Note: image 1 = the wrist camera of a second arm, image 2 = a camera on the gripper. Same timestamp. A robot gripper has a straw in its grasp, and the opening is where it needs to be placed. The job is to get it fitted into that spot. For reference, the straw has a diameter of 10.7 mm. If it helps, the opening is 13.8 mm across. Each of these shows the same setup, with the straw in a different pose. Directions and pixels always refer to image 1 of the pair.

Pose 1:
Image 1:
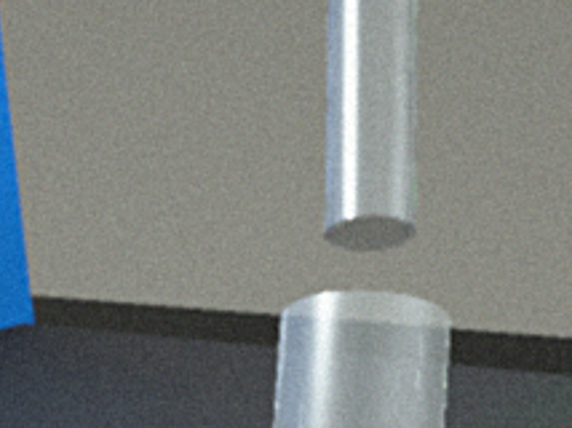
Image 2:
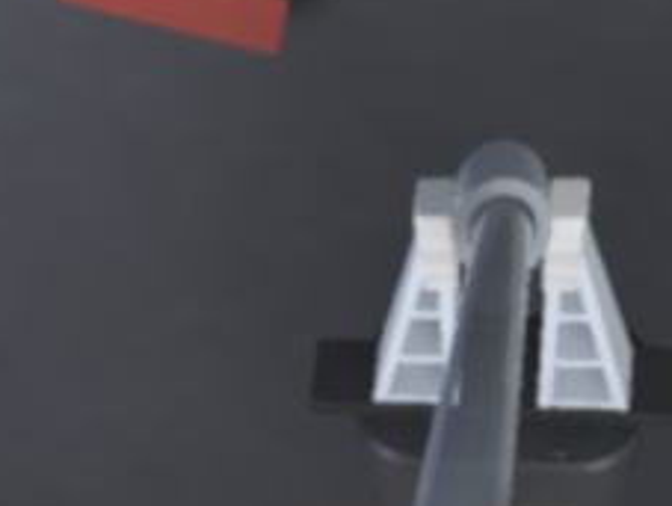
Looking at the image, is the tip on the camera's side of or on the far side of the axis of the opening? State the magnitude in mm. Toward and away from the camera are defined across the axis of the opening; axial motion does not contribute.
2.2 mm to the far side
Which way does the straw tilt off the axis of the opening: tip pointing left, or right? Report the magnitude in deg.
3° right
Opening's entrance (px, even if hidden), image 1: x=364, y=320

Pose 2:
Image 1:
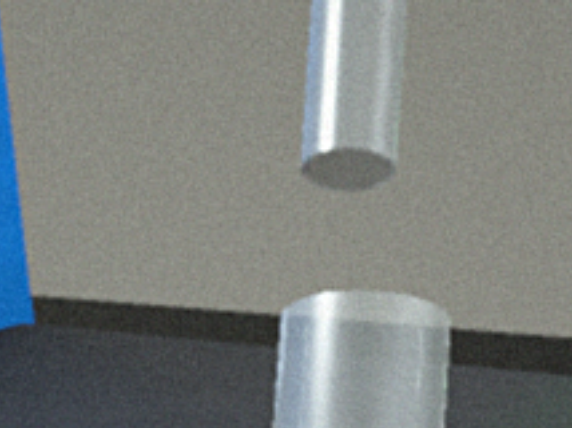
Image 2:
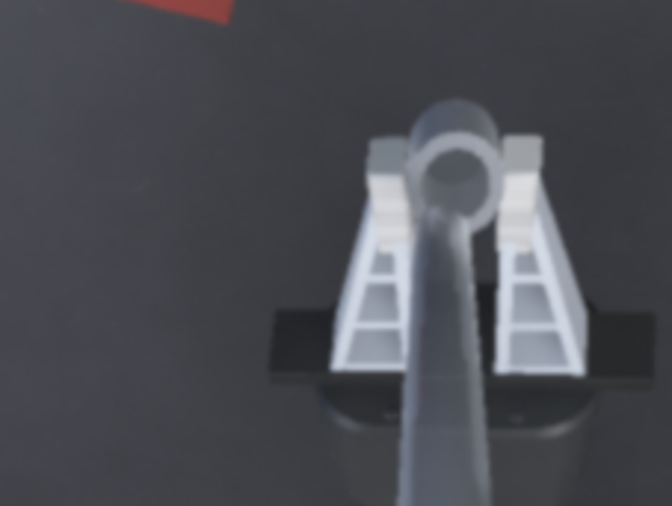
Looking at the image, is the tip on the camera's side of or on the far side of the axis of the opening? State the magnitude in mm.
5.2 mm to the camera's side
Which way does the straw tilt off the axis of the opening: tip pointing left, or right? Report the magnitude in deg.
0°
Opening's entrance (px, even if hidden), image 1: x=364, y=320

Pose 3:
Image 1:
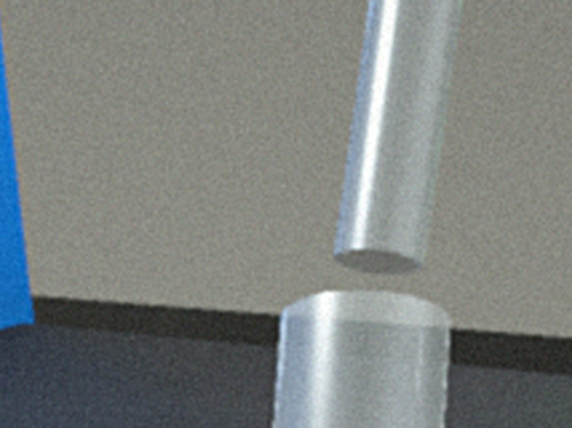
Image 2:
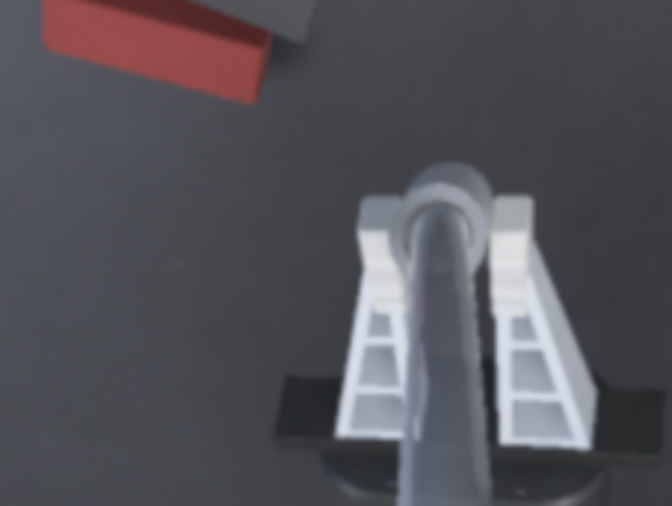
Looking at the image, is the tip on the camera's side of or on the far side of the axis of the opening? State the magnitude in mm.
1.6 mm to the far side
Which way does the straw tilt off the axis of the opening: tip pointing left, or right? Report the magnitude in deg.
5° left
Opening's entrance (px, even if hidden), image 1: x=364, y=320
